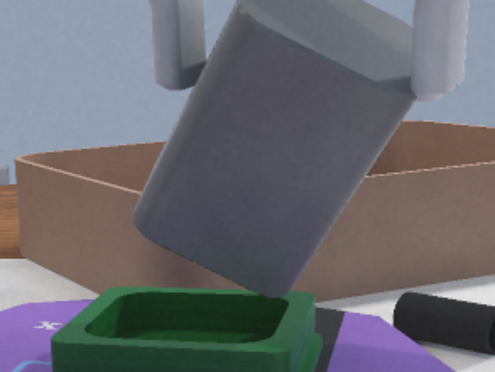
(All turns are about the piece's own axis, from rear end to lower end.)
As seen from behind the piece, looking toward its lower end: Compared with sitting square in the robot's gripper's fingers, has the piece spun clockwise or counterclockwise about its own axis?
counterclockwise
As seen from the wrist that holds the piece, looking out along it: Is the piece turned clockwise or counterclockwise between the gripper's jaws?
counterclockwise
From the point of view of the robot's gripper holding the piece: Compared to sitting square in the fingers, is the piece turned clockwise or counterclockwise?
counterclockwise
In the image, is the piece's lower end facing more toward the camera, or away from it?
away
